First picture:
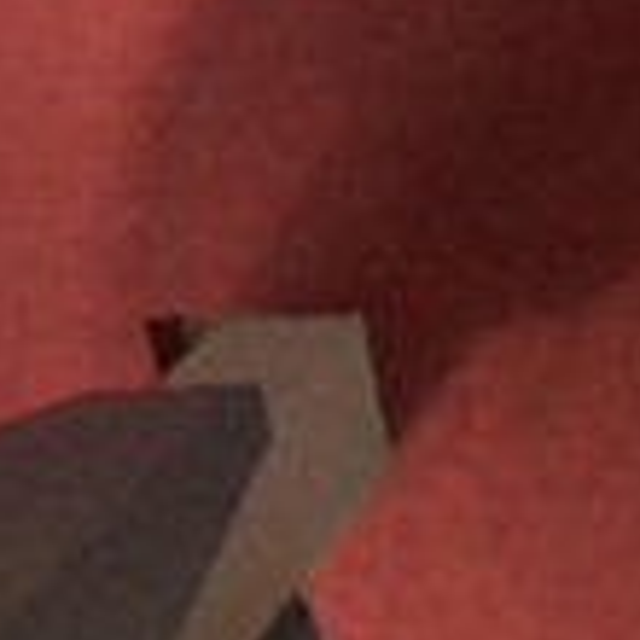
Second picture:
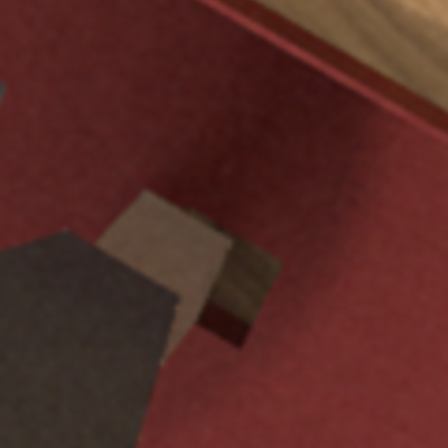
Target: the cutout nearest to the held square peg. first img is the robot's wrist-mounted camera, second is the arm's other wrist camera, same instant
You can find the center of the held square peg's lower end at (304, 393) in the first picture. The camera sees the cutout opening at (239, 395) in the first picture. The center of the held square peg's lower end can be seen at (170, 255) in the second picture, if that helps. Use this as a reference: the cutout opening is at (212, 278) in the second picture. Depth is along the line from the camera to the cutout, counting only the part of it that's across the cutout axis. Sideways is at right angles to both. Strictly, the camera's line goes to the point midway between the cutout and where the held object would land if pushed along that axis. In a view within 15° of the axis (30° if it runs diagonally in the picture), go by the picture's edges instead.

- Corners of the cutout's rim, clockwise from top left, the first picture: (143, 317), (300, 307), (335, 472), (181, 479)
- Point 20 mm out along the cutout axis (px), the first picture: (57, 600)
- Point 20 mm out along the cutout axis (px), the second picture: (107, 415)
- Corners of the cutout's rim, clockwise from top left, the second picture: (184, 204), (284, 262), (241, 350), (144, 294)
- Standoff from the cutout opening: 0.1 mm
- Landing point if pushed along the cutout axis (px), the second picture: (171, 254)
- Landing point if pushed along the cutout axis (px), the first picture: (305, 392)
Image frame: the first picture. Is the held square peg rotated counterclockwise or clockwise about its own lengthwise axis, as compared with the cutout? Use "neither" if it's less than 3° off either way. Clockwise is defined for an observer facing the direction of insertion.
neither
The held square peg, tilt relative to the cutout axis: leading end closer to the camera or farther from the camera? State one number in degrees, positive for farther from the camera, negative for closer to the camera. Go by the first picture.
0
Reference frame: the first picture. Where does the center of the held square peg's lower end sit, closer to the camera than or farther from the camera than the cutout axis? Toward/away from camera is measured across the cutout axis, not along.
Closer
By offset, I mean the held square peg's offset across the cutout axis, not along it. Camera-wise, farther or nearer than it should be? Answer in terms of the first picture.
Nearer
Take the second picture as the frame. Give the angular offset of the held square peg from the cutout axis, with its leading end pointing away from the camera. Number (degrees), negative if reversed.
0
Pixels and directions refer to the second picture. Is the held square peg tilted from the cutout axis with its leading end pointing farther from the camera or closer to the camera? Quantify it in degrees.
0°
